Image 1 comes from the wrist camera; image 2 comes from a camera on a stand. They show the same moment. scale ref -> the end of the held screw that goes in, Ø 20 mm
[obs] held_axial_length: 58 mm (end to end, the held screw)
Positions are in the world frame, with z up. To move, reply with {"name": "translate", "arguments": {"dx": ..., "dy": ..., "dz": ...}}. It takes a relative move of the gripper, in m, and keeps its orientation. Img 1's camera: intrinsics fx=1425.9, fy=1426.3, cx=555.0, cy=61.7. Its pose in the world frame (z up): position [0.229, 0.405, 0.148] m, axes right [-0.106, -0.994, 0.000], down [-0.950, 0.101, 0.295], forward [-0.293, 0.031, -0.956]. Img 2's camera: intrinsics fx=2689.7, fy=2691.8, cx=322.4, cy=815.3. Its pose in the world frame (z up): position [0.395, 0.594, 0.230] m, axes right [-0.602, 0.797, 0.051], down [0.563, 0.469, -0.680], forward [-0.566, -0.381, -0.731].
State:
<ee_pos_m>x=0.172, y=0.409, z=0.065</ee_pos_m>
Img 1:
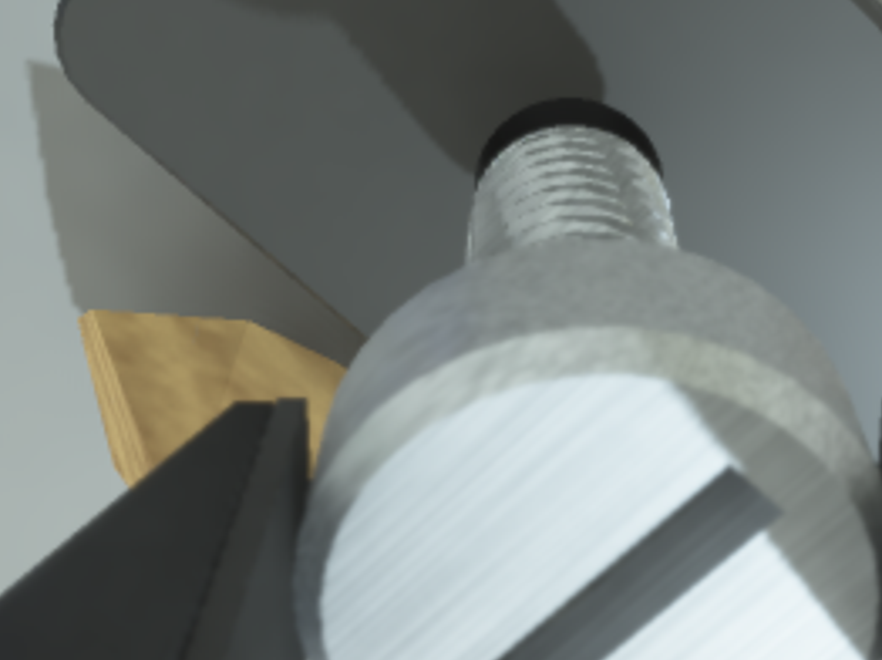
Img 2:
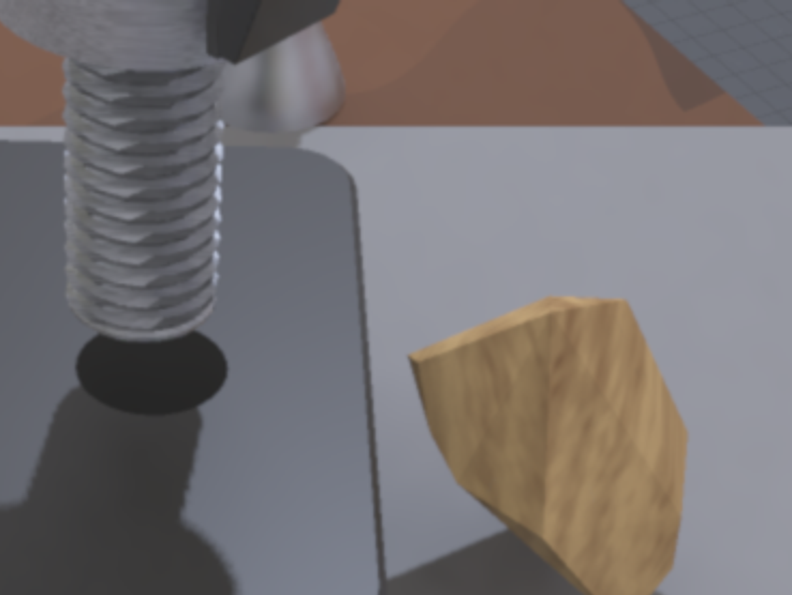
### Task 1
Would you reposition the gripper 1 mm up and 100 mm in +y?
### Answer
{"name": "translate", "arguments": {"dx": 0.000, "dy": 0.100, "dz": 0.001}}
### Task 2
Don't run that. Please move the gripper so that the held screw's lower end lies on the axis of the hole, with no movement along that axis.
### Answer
{"name": "translate", "arguments": {"dx": -0.002, "dy": 0.000, "dz": 0.000}}
